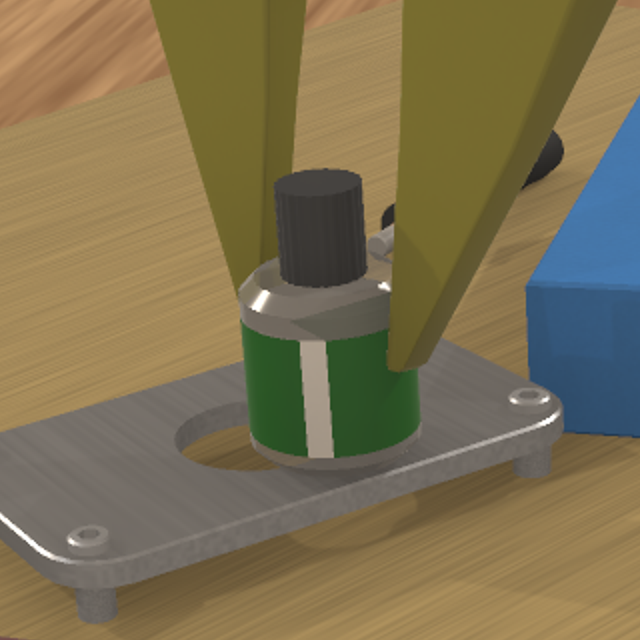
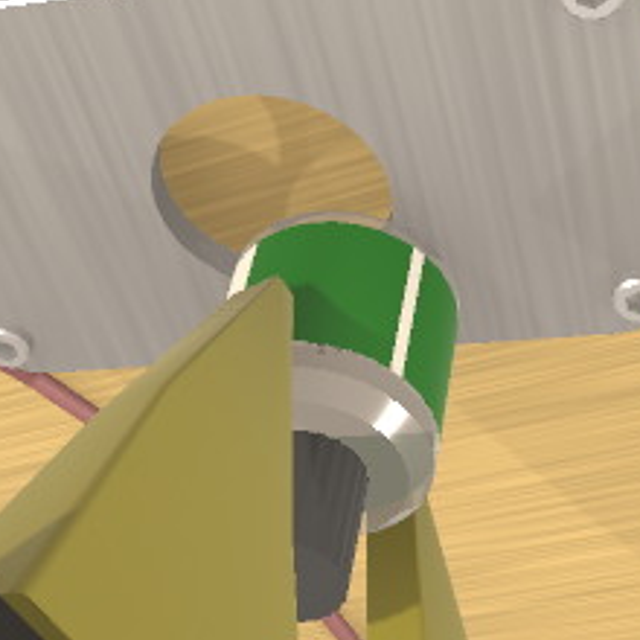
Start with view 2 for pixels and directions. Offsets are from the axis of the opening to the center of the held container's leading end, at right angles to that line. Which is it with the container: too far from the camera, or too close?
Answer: Too far from the camera, 8 mm.

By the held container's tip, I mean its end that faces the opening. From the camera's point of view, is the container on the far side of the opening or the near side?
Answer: The far side

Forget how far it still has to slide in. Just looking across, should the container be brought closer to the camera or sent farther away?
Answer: closer

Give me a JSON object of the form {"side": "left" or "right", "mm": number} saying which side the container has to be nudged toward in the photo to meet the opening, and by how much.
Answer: {"side": "left", "mm": 9}
